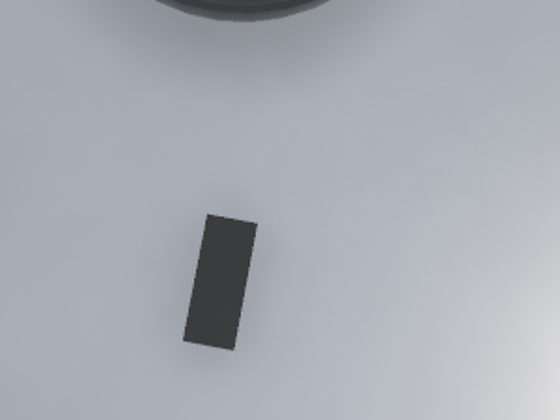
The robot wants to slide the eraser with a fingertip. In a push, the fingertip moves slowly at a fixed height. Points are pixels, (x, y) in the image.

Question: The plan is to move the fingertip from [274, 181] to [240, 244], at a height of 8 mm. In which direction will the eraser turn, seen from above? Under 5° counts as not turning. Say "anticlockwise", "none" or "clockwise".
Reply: none

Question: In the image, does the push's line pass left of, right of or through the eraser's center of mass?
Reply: Through it

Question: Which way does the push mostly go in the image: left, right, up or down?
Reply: down
